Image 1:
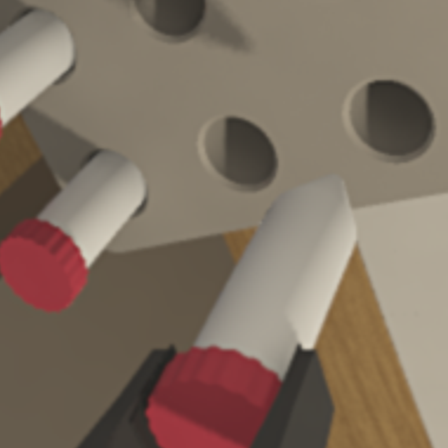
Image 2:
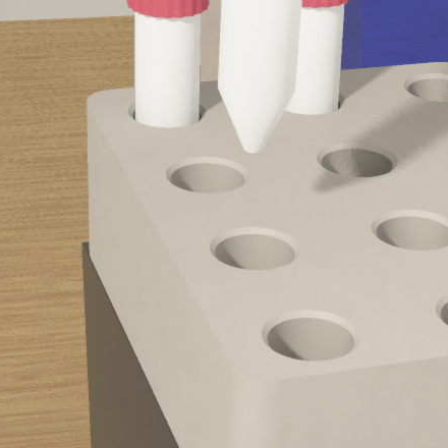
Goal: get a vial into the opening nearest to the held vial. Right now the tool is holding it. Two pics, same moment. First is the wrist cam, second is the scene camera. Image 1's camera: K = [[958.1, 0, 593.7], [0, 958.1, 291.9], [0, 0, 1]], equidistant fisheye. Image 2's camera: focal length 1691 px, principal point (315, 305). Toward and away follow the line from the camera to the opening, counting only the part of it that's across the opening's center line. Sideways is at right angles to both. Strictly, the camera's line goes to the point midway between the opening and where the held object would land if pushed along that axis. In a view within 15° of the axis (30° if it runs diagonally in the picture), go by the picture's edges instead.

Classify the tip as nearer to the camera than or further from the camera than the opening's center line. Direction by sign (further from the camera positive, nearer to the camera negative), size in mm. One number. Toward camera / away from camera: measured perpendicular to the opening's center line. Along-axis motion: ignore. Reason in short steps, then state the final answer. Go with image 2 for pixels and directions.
Image 2: tip at (252, 148), opening at (255, 248)
Image 1: tip at (333, 183), opening at (388, 121)
Let g be the gap along the axis, d the offset away from image 2's camera, and s the offset to the right in image 2
s ≈ -1.6 mm
In image 2 it looks 28.2 mm out along the axis: 0.88 g + 0.47 d = 28.2
In image 1 it looks -3.2 mm across the axis (right is positive): -0.85 d - 0.52 s = -3.2
Solving: g = 29.5 mm, d = 4.7 mm
=> 4.7
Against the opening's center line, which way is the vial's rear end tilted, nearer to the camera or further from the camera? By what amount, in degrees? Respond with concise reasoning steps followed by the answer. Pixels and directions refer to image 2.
Tip at (252, 148)
30 mm back along its center line: (258, 52)
If it were straight, that would be at (256, 48)
The difference has a component of 3.6 px nearer to the camera
At about 1.36 px/mm, that's 3.6 / 1.36 = 2.6 mm
Its rear end leans asin(2.6 / 30) = 5° that way, so its tip points further from the camera
=> Nearer, 5 degrees
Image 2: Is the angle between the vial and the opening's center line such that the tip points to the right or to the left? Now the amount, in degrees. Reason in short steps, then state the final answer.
Tip at (252, 148)
30 mm back along its center line: (258, 52)
If it were straight, that would be at (256, 48)
The difference has a component of 2.3 px to the right
At about 3.66 px/mm, that's 2.3 / 3.66 = 0.6 mm
Its rear end leans asin(0.6 / 30) = 1° that way, so its tip points to the left
=> Left, 1 degree
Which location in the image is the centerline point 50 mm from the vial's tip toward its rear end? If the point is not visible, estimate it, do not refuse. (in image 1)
(270, 312)
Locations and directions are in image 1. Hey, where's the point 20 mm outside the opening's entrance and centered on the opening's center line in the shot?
(363, 159)
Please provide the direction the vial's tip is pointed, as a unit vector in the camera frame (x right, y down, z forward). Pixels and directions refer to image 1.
[0.05, -0.61, 0.79]
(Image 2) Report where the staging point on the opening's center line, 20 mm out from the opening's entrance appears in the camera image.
(257, 185)
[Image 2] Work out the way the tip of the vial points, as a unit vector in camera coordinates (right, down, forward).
[-0.07, 0.82, 0.57]
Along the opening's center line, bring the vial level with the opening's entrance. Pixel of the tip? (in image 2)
(249, 240)
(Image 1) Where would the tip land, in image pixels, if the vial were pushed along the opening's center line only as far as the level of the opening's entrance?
(371, 124)
